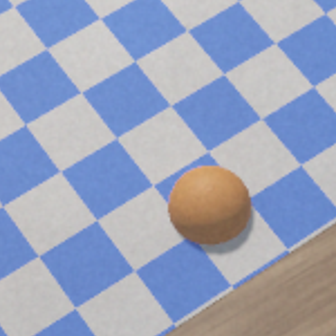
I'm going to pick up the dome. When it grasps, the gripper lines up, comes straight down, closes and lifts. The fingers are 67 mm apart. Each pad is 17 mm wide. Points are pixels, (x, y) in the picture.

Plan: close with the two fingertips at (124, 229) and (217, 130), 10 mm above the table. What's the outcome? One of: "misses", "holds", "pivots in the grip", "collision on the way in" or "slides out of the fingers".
slides out of the fingers
